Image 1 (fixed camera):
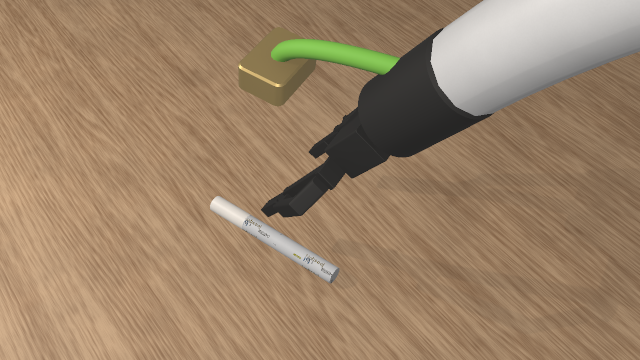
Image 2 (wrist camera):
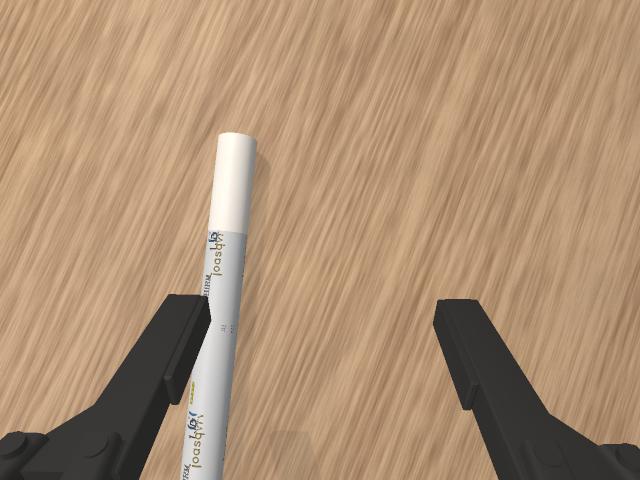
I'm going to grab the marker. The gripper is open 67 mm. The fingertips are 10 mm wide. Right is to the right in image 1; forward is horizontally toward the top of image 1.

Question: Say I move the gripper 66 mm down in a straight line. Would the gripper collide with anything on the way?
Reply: Yes.
